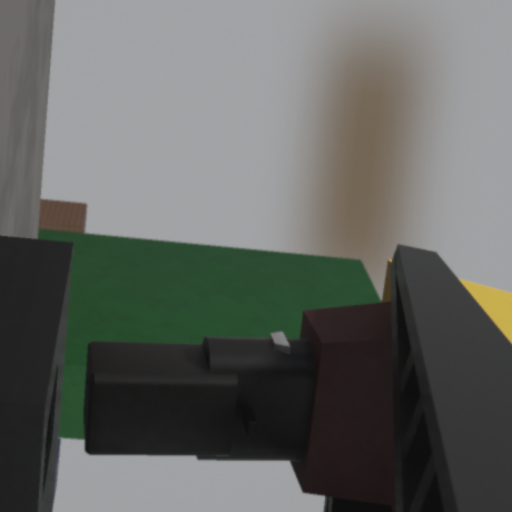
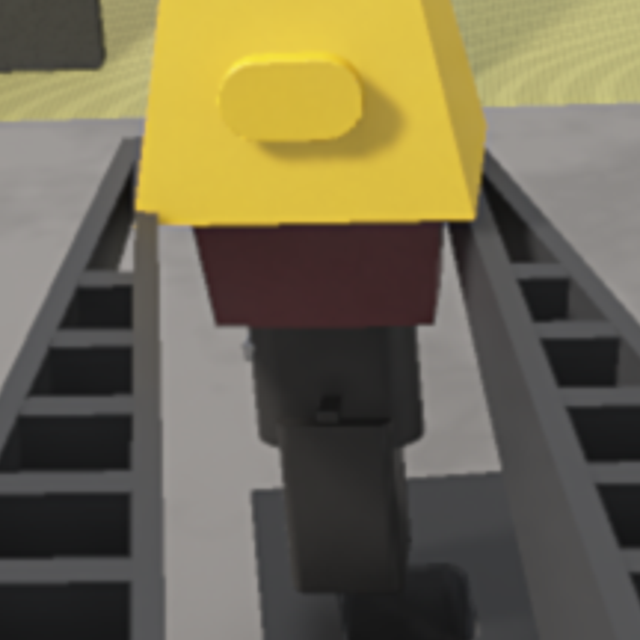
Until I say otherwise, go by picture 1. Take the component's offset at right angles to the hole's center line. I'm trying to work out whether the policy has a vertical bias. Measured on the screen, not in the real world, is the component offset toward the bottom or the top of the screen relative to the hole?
Top
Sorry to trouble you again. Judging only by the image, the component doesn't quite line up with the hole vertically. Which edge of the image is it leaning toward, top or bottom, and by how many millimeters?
Top, 4 mm
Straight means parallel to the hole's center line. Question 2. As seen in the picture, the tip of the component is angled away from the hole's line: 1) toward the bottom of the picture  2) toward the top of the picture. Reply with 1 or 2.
1
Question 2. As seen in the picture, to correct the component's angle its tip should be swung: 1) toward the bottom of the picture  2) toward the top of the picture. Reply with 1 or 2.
2
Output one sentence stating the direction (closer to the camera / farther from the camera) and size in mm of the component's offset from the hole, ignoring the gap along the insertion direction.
The component is 2 mm closer to the camera.
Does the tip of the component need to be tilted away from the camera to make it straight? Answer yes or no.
yes
